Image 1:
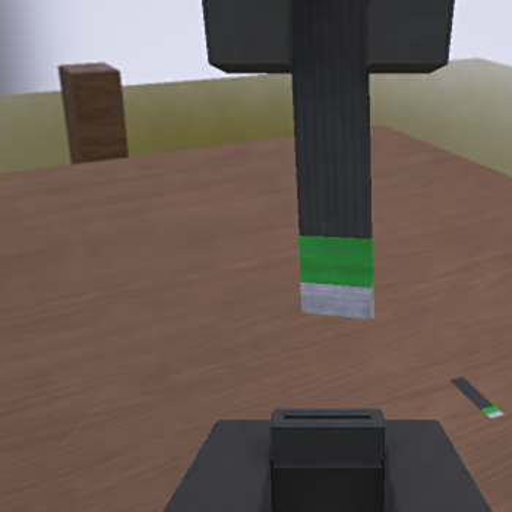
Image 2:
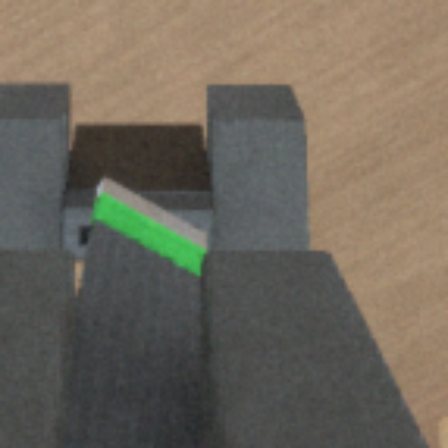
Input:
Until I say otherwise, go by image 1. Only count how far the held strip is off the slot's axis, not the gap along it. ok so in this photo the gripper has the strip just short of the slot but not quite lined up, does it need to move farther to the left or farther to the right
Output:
farther to the left

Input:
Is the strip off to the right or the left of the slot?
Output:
It's off to the right.

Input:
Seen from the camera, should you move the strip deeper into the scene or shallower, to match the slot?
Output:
Shallower

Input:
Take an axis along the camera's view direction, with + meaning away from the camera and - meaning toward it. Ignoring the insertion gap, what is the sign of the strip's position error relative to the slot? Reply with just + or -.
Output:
+

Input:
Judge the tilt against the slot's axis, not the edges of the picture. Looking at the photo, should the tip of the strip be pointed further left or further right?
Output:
It should be pointed further left.

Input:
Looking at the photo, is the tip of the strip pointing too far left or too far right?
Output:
It's pointing too far right.
